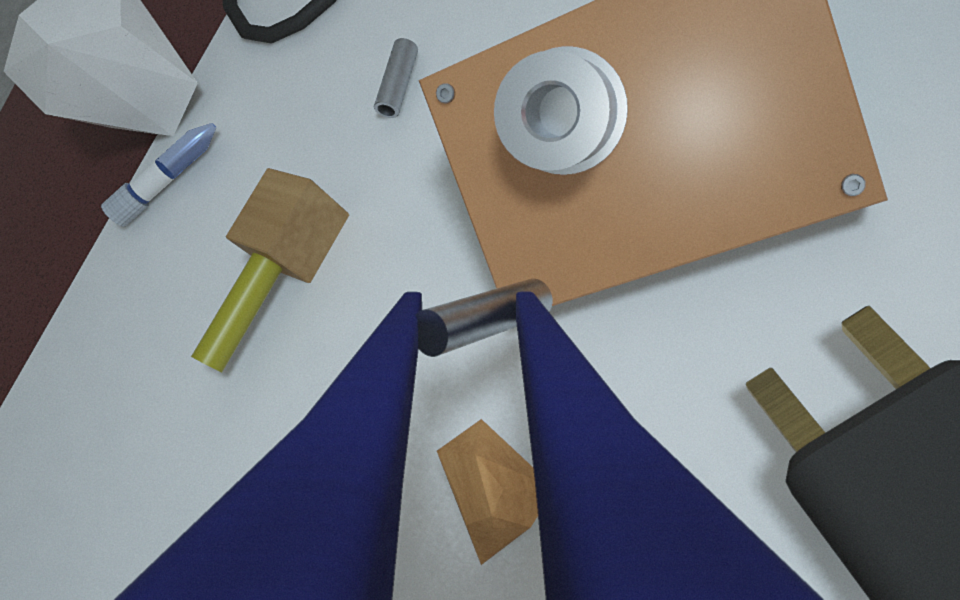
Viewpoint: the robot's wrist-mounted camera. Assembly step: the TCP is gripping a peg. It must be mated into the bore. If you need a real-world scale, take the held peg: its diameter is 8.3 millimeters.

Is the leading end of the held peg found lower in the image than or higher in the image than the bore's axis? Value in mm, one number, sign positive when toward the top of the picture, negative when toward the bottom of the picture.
-37
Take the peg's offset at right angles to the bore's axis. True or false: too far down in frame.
True
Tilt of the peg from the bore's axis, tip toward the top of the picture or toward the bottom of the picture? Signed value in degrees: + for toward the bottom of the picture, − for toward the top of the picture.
1
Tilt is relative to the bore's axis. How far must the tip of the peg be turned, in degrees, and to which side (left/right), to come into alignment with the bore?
21 degrees, left
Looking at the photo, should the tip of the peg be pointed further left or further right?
It should be pointed further left.
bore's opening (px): (550, 111)
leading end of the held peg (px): (535, 298)
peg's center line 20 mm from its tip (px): (476, 317)
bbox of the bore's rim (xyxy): [524, 84, 576, 138]
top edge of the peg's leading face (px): (535, 278)
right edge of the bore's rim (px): (576, 111)
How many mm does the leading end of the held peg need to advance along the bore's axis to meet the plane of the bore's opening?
Unclear when looking along the axis: about 6 to 23 mm. A look from the side would settle it.
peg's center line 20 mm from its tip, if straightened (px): (512, 323)
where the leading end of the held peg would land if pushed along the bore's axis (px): (543, 289)
